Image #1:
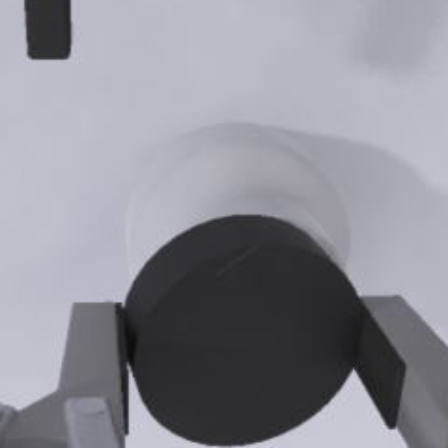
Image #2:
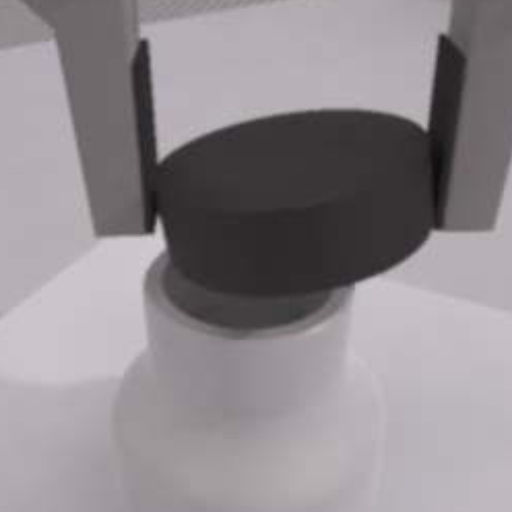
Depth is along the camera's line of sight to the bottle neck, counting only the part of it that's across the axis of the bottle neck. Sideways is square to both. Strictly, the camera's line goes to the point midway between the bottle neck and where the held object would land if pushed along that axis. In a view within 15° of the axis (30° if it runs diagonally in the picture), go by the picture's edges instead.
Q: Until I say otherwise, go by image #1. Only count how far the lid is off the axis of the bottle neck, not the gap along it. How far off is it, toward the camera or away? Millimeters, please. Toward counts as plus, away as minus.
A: +5.0 mm
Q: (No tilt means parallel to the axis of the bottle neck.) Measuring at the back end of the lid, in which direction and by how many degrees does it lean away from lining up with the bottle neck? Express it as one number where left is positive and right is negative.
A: -6°
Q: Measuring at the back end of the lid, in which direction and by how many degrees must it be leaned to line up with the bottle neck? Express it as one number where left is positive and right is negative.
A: +6°
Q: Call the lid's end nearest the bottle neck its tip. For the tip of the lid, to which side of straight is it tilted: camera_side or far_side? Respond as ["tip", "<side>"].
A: ["tip", "camera_side"]
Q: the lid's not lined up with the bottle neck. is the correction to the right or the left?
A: to the right
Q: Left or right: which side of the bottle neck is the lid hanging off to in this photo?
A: left
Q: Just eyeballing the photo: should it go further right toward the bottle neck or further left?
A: It should go further right.
